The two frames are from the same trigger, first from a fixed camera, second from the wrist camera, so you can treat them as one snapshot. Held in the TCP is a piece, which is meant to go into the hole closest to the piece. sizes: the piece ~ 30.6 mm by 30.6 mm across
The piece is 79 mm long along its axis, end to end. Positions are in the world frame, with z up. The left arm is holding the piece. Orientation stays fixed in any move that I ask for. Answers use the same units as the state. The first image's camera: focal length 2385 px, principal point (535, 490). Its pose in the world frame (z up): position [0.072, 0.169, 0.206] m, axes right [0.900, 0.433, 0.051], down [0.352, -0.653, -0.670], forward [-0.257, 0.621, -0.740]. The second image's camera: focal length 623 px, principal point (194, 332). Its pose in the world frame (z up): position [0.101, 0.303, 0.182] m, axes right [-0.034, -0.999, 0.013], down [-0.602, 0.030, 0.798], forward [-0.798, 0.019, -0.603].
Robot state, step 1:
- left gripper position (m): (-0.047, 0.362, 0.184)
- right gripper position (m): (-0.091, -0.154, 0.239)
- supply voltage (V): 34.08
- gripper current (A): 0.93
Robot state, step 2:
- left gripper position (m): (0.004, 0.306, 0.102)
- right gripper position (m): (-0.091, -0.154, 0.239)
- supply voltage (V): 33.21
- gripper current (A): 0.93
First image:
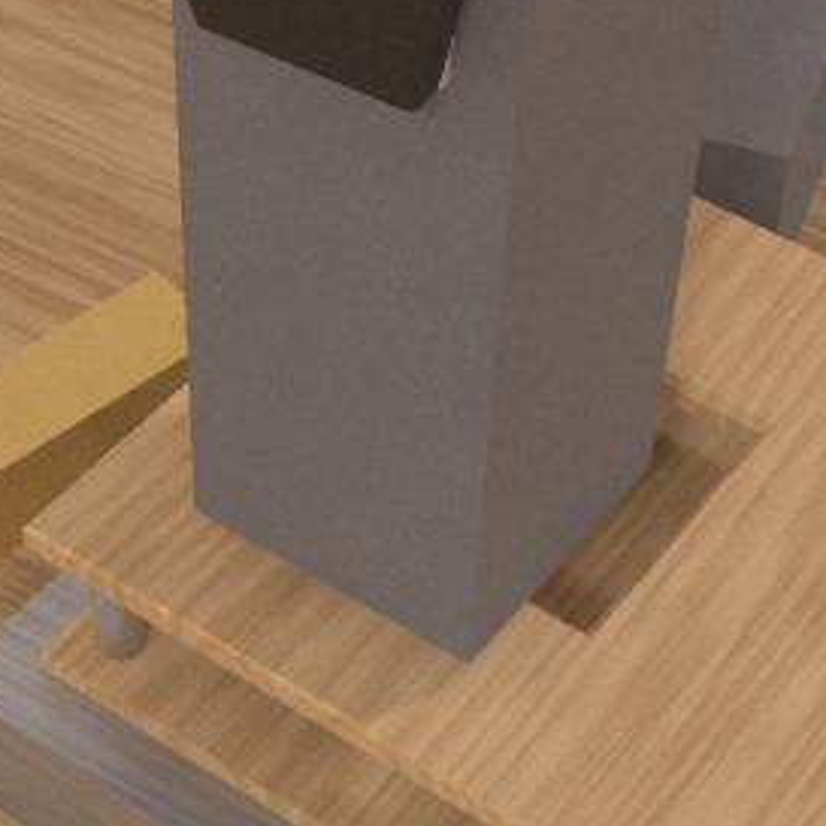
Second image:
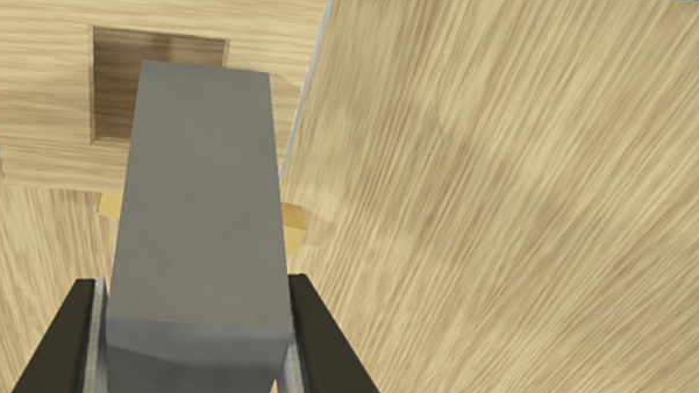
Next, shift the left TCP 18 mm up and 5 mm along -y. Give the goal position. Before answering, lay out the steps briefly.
Now at (0.004, 0.306, 0.102)
Move by (0.000, -0.005, 0.018)
x: 0.004 + 0.000 = 0.004
y: 0.306 - 0.005 = 0.301
z: 0.102 + 0.018 = 0.120
Answer: (0.004, 0.301, 0.120)

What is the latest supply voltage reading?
33.21 V

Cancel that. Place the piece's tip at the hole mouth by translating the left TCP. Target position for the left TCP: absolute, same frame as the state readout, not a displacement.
(0.011, 0.317, 0.100)
